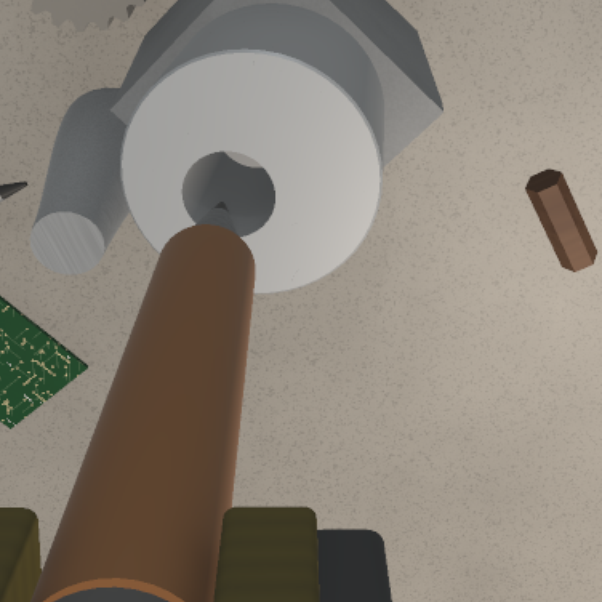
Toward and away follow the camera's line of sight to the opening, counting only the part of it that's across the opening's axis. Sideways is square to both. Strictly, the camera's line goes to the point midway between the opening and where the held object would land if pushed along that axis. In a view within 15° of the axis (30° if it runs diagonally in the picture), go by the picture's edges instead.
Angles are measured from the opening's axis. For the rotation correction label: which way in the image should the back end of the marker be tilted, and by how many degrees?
Left, 3°
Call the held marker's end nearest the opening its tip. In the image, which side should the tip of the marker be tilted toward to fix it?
Right
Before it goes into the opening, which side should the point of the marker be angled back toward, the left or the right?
It should be angled back toward the right.
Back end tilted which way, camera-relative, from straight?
Toward the camera.
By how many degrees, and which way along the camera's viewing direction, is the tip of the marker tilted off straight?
7° away from the camera
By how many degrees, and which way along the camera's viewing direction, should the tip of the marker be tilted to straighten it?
7° toward the camera
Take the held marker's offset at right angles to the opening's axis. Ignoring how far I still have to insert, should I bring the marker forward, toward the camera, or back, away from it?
I should bring it forward.
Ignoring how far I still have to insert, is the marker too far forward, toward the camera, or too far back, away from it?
It's too far back.
